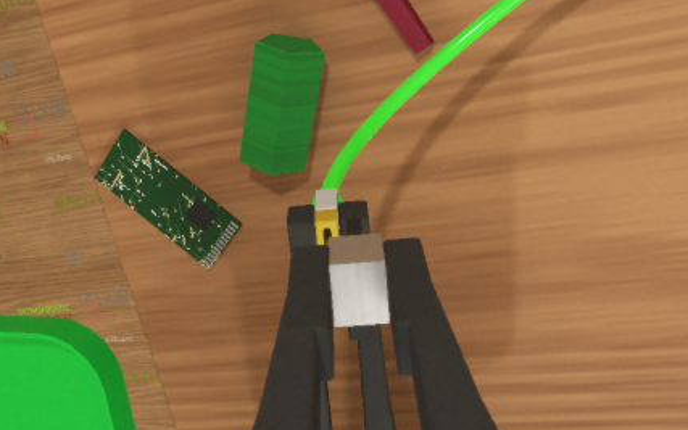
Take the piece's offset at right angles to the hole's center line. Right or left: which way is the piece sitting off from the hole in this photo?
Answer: right
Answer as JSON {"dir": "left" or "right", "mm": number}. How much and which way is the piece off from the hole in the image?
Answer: {"dir": "right", "mm": 5.7}
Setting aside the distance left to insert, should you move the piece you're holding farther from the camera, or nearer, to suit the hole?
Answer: Farther
